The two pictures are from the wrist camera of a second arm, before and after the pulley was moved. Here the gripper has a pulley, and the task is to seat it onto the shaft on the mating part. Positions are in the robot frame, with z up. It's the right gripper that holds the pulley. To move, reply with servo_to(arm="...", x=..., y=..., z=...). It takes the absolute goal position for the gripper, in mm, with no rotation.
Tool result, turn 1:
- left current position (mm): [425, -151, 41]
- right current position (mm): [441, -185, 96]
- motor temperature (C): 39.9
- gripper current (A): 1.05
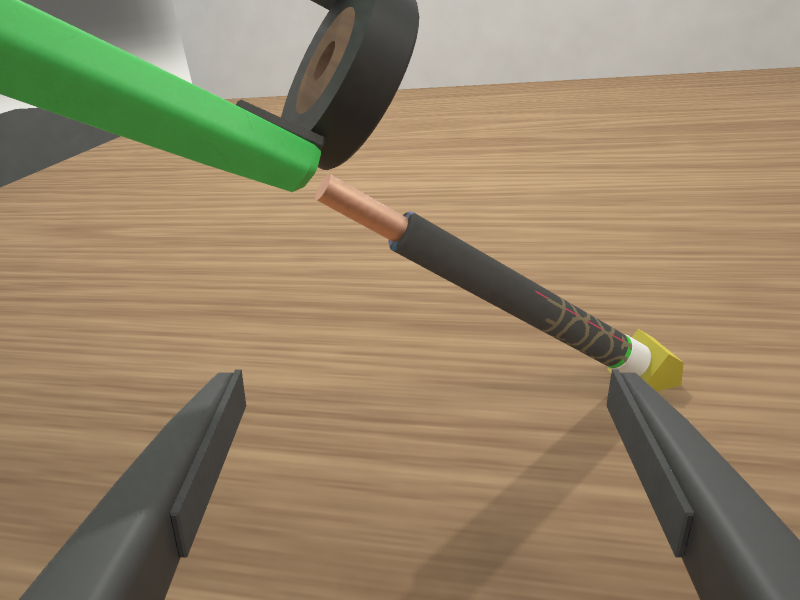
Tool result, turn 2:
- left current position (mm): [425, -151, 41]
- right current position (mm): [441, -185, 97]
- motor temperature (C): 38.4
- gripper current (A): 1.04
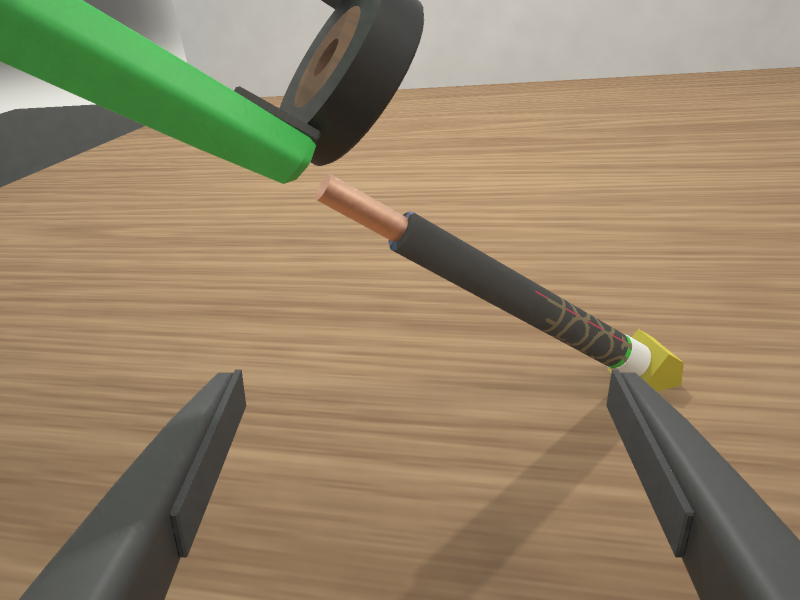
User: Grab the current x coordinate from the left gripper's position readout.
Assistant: 425 mm
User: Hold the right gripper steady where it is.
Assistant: servo_to(arm="right", x=441, y=-185, z=97)
